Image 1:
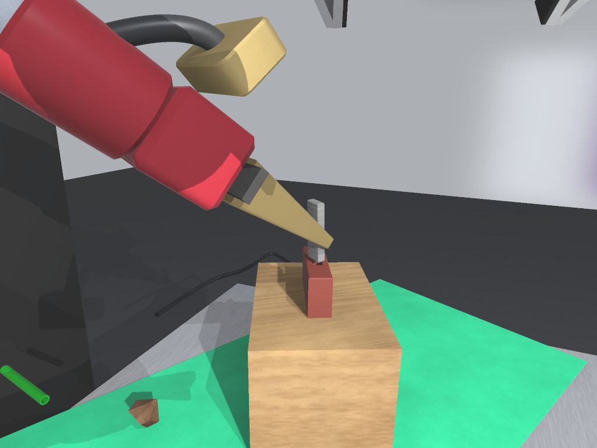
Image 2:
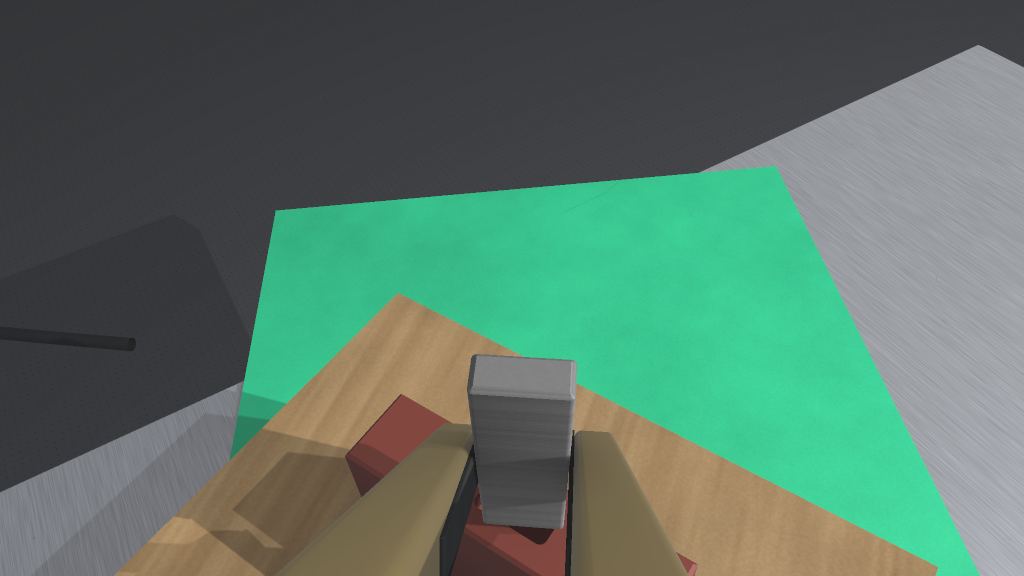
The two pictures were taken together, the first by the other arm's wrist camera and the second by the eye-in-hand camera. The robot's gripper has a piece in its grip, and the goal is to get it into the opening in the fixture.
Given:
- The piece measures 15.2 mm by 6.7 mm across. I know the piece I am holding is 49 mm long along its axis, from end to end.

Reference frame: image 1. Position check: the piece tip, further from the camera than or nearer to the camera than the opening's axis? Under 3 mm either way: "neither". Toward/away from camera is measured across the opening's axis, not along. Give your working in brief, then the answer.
Image 1: tip at (316, 259), opening at (316, 261)
Image 2: tip at (524, 511), opening at (517, 508)
Let g be the gap along the axis, d the offset away from image 1's camera, and s the offset to the right in image 1
s ≈ -0.6 mm
In image 1 it looks 1.8 mm out along the axis: 0.93 g + 0.37 d = 1.8
In image 2 it looks 1.2 mm across the axis (right is positive): -0.72 d + 0.7 s = 1.2
Solving: g = 2.8 mm, d = -2.2 mm
So: neither
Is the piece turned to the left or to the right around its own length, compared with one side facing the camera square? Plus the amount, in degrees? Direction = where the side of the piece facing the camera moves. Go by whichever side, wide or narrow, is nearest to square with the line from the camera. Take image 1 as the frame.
34° right
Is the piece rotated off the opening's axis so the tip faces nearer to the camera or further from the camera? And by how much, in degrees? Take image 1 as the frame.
4° further
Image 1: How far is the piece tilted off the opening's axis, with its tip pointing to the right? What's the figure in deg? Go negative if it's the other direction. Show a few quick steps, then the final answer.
Tip at (316, 259)
30 mm back along its center line: (315, 224)
If it were straight, that would be at (317, 223)
The difference has a component of 1.4 px to the left
At about 1.26 px/mm, that's 1.4 / 1.26 = 1.1 mm
Its top leans asin(1.1 / 30) = 2° that way, so its tip points to the right
So: 2
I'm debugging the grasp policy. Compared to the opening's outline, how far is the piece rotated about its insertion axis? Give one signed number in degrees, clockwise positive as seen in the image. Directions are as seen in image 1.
-29°
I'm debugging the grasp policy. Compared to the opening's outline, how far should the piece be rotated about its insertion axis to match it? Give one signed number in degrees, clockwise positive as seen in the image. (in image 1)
29°
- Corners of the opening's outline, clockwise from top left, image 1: (311, 257), (320, 257), (322, 265), (312, 265)
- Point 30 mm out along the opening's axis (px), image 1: (318, 226)
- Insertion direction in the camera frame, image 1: [-0.01, 0.96, 0.29]
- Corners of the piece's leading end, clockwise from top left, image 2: (490, 496), (560, 501), (559, 526), (487, 521)
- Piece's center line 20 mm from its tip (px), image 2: (523, 465)
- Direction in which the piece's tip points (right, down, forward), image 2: [0.02, 0.62, 0.79]
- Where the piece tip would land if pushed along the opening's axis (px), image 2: (524, 517)
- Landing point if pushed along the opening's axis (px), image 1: (316, 262)
